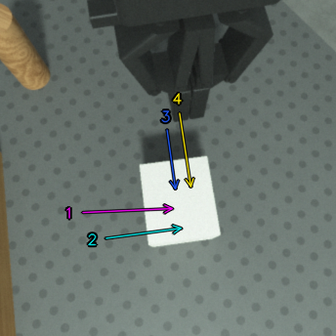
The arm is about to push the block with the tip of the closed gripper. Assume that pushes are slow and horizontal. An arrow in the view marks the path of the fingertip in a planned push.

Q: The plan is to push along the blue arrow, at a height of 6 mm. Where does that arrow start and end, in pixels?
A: From (167, 129) to (175, 188)

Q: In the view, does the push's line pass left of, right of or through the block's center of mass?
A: Through it

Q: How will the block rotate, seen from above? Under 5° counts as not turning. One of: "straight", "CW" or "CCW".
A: straight
